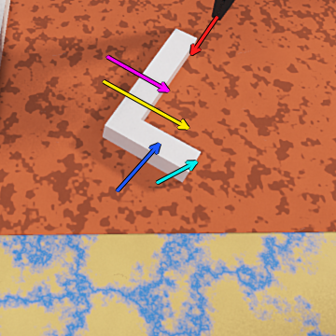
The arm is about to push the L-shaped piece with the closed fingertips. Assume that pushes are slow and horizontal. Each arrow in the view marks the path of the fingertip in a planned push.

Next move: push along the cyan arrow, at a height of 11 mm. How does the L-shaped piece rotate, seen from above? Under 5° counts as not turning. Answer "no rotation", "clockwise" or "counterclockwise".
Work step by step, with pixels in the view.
The push goes from (157, 182) to (195, 162).
In the view, it goes mostly right.
The center of mass is at (154, 104).
The push's line passes below the center of mass.
Pushing right, below the center of mass, turns it counterclockwise.
Answer: counterclockwise
